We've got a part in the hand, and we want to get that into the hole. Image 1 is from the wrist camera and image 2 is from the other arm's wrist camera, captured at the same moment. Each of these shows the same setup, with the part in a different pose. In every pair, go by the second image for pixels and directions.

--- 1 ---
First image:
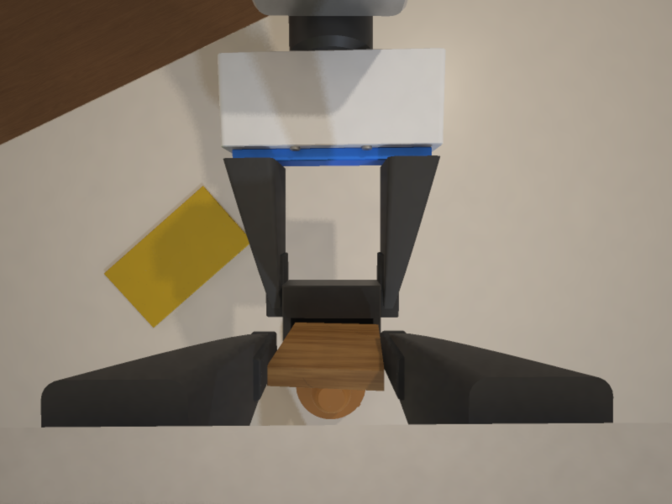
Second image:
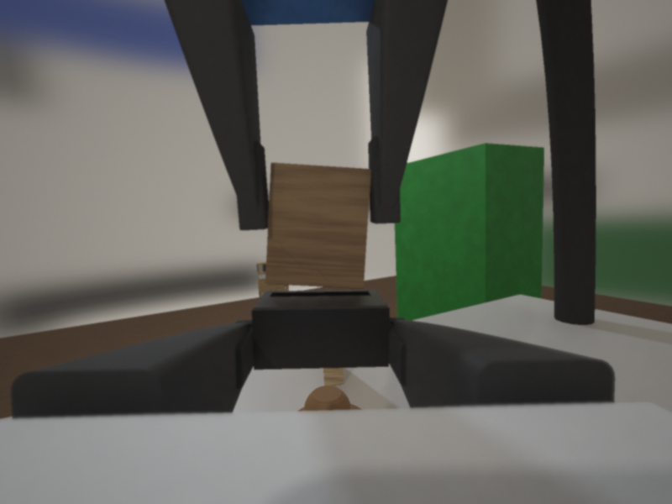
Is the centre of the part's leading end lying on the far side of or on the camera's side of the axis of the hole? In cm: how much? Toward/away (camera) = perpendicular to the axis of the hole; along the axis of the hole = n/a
far side, 0.11 cm
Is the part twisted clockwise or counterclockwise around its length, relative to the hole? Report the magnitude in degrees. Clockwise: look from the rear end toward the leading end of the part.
0 degrees
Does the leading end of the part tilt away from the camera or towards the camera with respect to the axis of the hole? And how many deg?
towards, 3 degrees
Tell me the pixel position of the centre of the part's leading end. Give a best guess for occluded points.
[314, 285]
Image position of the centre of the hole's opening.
[320, 293]
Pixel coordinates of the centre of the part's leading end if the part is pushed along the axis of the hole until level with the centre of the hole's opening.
[314, 293]

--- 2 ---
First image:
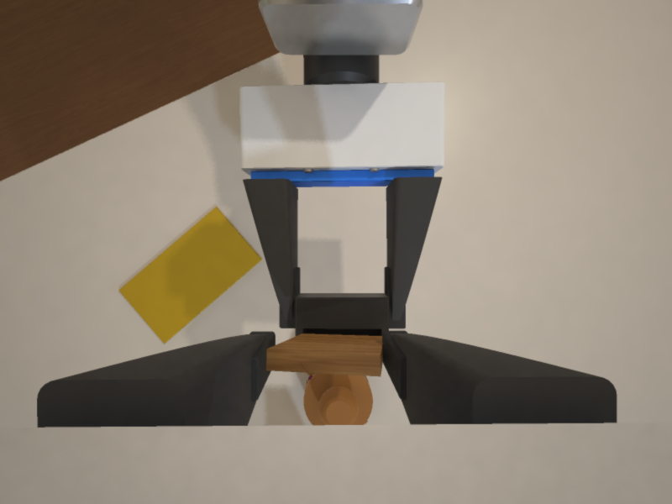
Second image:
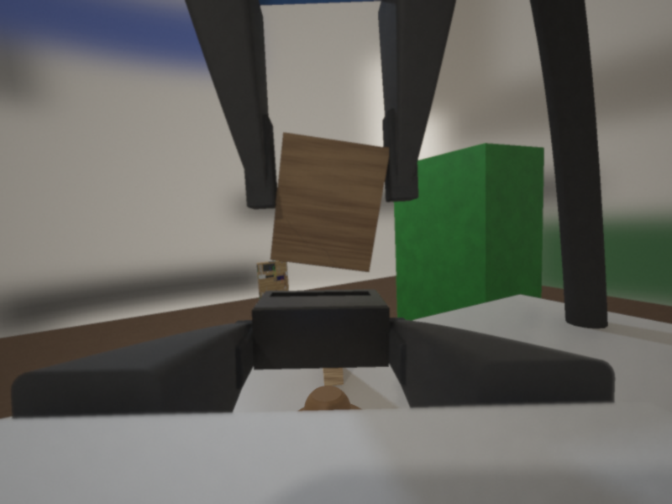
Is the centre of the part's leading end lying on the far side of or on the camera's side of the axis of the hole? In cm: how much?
camera's side, 0.01 cm
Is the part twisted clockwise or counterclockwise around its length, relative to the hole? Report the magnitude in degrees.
0 degrees
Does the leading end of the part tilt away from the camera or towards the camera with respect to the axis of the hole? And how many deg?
away, 6 degrees
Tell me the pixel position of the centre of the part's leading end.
[320, 264]
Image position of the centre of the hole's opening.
[320, 293]
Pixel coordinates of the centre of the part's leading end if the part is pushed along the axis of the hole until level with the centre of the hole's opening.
[320, 293]
